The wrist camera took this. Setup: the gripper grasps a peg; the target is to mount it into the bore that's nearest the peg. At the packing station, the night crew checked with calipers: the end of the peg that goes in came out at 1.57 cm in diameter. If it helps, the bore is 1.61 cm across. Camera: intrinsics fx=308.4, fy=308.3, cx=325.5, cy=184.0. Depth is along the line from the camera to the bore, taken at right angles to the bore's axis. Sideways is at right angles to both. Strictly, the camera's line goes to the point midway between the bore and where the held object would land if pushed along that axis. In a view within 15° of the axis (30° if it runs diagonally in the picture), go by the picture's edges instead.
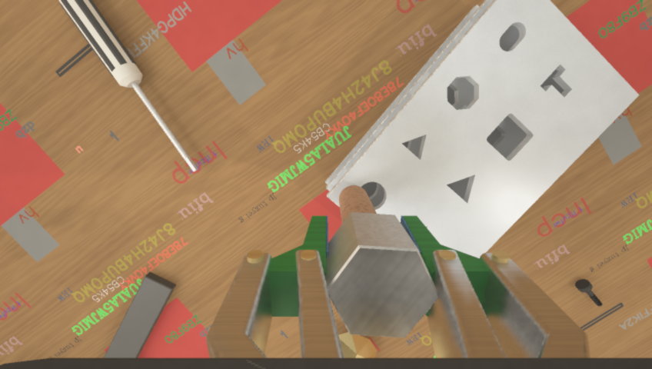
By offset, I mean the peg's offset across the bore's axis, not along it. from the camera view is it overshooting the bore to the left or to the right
to the left

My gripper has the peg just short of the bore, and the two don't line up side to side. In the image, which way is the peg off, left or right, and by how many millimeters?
Left, 9.4 mm

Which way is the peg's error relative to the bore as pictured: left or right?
Left

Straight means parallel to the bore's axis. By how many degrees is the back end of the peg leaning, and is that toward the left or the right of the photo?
2°, toward the left.

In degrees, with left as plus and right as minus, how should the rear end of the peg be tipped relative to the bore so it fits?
-2°

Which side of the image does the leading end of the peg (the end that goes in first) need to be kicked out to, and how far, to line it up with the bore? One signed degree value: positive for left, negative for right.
2°
